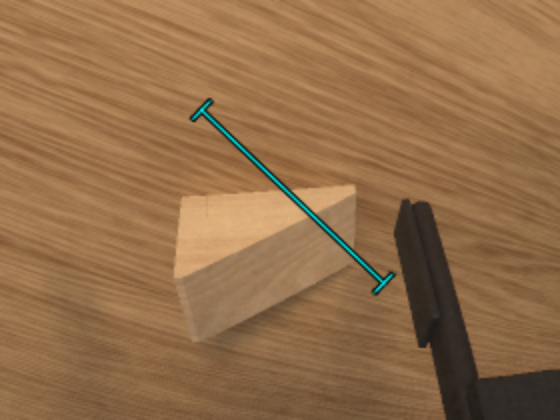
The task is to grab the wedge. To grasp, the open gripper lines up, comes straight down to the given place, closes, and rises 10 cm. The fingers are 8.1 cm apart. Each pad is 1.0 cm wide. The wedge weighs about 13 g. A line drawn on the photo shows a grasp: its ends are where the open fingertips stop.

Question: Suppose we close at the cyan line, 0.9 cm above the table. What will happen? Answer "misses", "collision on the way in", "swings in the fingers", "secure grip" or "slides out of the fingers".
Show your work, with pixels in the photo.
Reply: Open fingertips: [201, 110] and [383, 283]
Way in: clear.
The fingers overlap it by 0.5 cm from their tips.
They meet a corner or a slope.
That's too steep for friction to hold.
Answer: slides out of the fingers
